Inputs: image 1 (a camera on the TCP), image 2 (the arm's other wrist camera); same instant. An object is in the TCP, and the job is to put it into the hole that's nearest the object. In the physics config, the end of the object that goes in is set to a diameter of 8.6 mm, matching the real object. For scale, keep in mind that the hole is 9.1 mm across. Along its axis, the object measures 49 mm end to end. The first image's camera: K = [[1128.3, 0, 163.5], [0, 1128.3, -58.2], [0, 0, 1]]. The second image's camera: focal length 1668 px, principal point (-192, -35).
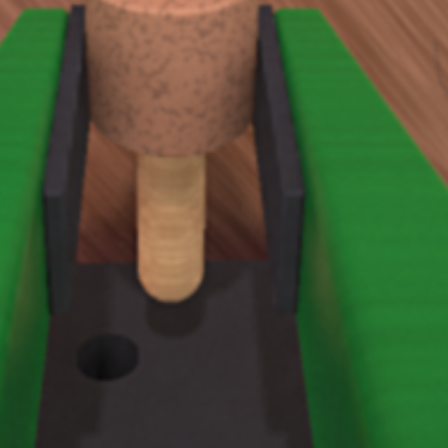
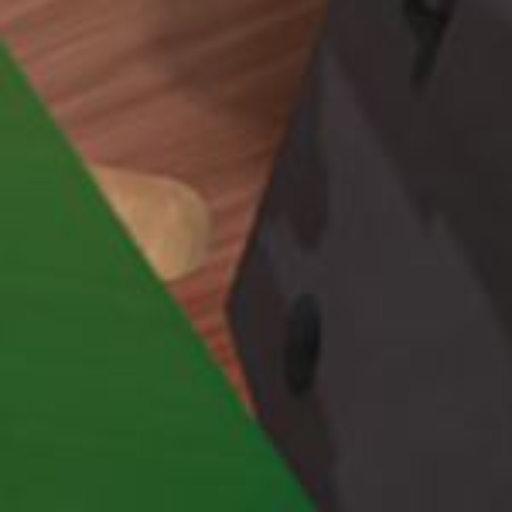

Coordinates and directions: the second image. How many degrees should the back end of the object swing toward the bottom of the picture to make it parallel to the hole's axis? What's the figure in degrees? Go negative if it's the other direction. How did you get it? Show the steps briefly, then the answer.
Tip at (207, 237)
10 mm back along its center line: (93, 217)
If it were straight, that would be at (92, 217)
The difference has a component of 0.1 px toward the top of the picture
At about 11.95 px/mm, that's 0.1 / 11.95 = 0.0 mm
Its back end leans asin(0.0 / 10) = 0° that way
Final answer: 0

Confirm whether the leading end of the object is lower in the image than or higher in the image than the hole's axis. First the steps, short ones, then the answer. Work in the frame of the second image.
Tip at (207, 237), hole at (301, 344)
Gap along the axis ≈ 10.9 mm
Pushed straight in, it lands at (332, 258)
Its miss has a component of 89.8 px toward the top of the picture
Scale that way ≈ 11.77 px/mm
Offset = 89.8 / 11.77 = 7.6 mm
Final answer: higher

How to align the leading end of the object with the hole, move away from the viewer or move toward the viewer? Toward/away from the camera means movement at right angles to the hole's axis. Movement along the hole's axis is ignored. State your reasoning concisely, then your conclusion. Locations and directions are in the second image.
The second image: tip at (207, 237), hole at (301, 344)
The first image: tip at (170, 292), hole at (107, 356)
Let g be the gap along the axis, d the offset away from the second image's camera, and s the offset downward in the second image
s ≈ -7.6 mm
In the second image it looks 8.5 mm out along the axis: 0.94 g + 0.34 d + 0.01 s = 8.5
In the first image it looks 9.0 mm across the axis (right is positive): -0.47 d - 0.88 s = 9.0
Solving: g = 10.9 mm, d = -4.9 mm
Final answer: away
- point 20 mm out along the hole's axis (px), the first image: (100, 239)
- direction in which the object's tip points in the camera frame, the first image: [0.00, 0.91, 0.42]
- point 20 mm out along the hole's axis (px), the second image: (76, 306)
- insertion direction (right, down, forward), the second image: [0.98, 0.17, 0.04]
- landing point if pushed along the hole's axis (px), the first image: (172, 354)
